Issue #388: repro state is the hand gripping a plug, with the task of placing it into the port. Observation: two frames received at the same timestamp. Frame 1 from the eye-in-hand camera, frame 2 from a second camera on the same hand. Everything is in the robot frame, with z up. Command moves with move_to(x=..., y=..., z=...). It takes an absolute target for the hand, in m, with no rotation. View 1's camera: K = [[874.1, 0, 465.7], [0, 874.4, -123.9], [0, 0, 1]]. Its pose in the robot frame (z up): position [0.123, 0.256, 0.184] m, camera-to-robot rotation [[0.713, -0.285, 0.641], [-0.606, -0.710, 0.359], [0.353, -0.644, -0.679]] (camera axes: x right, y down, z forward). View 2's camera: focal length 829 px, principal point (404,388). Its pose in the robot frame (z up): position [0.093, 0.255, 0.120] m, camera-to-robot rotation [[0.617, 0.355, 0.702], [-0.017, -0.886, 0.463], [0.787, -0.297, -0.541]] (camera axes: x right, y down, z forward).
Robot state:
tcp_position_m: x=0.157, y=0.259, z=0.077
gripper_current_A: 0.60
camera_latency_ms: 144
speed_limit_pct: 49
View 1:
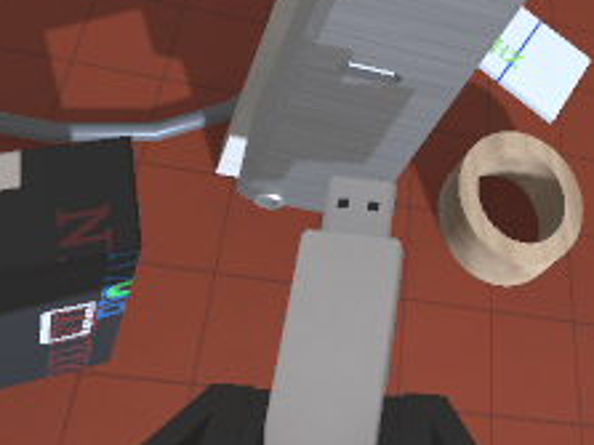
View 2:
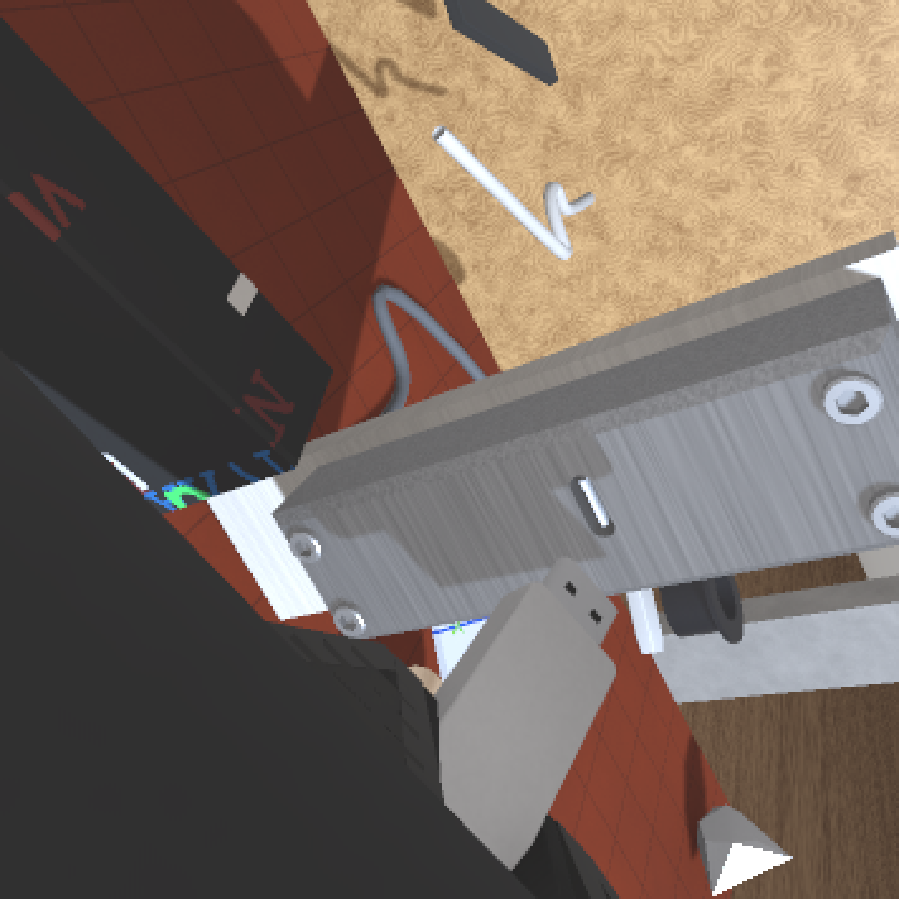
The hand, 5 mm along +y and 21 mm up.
move_to(x=0.157, y=0.264, z=0.098)

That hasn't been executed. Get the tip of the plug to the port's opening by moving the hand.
move_to(x=0.169, y=0.271, z=0.073)
